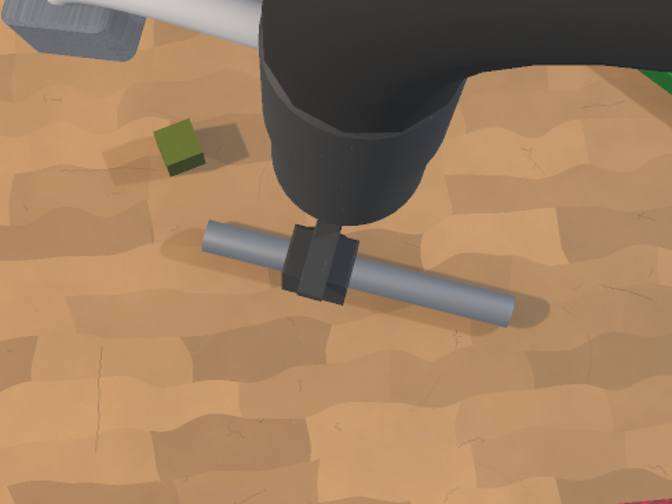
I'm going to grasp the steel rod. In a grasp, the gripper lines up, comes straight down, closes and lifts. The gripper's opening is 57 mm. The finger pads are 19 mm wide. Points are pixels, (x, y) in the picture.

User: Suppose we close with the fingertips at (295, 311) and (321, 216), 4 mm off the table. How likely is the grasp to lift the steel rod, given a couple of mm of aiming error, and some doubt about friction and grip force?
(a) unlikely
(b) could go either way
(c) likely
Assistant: c
